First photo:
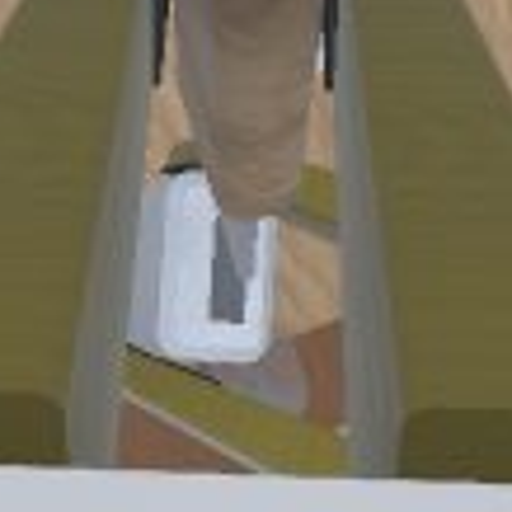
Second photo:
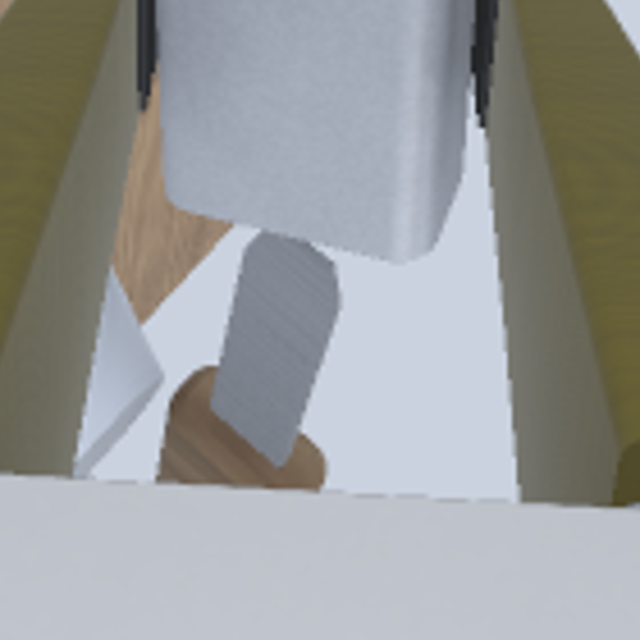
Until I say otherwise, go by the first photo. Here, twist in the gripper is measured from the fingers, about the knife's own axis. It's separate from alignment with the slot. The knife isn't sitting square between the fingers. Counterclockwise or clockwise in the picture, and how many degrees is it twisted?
Counterclockwise, 19°
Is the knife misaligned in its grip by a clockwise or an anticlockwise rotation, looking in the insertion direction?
Anticlockwise
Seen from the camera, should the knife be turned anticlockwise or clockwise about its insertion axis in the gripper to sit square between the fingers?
Clockwise
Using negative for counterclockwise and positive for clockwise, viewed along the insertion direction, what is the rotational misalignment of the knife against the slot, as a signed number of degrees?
-19°
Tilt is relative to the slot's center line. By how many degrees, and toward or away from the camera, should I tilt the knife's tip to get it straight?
14 degrees, toward the camera.
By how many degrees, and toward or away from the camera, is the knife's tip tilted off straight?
14 degrees, away from the camera.
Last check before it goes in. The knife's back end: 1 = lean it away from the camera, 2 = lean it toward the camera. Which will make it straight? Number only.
1
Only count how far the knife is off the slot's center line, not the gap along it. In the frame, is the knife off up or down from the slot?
up
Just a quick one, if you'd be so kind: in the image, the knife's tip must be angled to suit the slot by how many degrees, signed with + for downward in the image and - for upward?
-15°
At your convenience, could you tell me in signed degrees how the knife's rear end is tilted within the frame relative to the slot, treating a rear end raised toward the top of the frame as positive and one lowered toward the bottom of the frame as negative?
+15°
